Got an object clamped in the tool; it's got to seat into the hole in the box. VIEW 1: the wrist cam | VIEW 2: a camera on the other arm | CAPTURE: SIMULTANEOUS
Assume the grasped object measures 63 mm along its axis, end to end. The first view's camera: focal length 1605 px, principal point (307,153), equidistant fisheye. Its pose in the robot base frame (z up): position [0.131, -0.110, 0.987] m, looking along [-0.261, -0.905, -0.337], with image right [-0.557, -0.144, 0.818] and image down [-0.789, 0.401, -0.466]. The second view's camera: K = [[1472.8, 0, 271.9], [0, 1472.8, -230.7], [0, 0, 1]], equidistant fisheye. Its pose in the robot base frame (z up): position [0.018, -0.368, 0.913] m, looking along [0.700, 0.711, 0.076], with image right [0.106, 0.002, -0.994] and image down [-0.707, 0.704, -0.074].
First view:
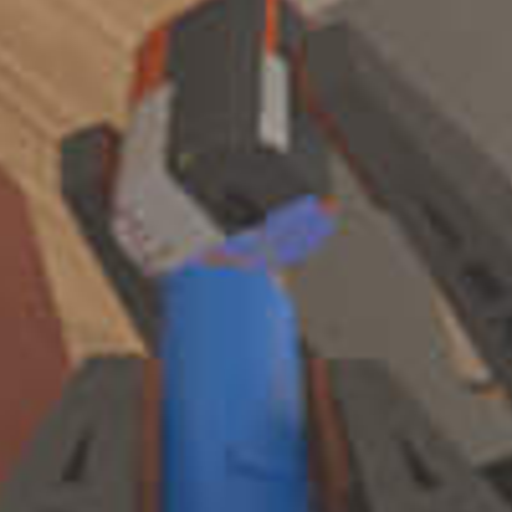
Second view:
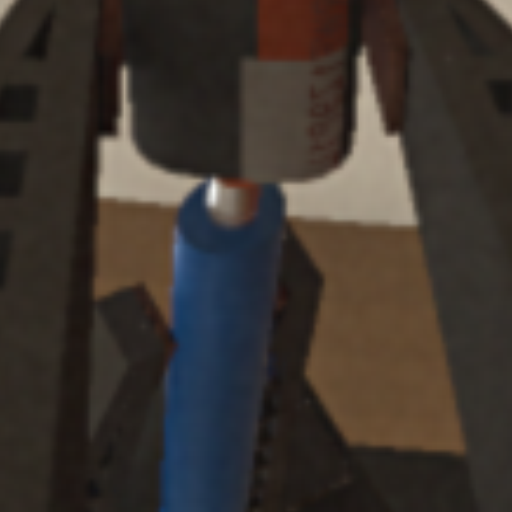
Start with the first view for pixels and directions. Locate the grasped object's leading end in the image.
(226,266)
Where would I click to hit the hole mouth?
(243,210)
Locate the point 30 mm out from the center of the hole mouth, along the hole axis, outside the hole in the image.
(234,440)
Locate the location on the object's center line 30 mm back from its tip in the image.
(234,500)
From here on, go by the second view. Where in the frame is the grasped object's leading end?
(236,171)
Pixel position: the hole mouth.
(215,117)
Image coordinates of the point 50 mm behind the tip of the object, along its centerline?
(209,456)
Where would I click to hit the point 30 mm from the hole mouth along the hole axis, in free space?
(219,320)
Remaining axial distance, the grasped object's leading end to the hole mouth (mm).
6.8 mm
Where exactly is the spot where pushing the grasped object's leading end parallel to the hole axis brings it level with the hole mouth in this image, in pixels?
(235,119)
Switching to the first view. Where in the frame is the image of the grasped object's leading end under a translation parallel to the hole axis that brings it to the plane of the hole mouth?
(228,220)
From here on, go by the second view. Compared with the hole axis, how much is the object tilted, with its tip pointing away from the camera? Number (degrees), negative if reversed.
-0.7
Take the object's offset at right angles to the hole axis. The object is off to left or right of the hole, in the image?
Right
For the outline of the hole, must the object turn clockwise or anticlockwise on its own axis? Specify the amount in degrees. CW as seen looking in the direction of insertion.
Hard to tell from this view: probably between 45.0° clockwise and 17.0° clockwise. I'd look again from closer, or from another side.
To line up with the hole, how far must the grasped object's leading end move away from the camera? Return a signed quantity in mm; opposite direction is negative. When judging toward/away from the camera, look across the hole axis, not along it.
0.4
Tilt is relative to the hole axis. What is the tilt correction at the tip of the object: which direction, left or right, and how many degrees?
Left, 4.1°
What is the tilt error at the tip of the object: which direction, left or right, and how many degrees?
Right, 4.1°
